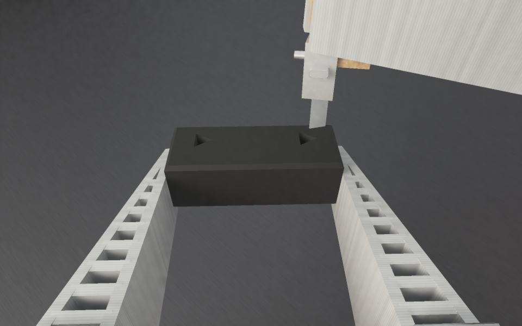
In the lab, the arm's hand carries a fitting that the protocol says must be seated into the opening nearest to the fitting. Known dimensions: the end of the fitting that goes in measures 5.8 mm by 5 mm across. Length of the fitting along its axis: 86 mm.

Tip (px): (315, 125)
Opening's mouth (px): (305, 138)
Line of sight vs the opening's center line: 51°
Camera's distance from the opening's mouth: 12.4 cm
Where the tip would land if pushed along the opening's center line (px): (312, 145)
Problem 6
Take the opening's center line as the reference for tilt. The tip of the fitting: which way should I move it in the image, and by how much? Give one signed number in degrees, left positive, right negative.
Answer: 2°
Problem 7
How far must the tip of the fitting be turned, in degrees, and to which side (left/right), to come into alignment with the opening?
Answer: 2 degrees, left
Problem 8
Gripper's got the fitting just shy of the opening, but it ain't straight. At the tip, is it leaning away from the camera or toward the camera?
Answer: Toward
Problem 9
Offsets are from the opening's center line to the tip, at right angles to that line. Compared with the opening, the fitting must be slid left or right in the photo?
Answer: Left
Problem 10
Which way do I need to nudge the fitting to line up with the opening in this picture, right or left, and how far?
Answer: Left, 3 mm
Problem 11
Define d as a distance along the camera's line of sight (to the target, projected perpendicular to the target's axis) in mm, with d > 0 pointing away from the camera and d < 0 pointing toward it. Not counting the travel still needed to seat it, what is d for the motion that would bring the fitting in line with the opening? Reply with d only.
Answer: 4
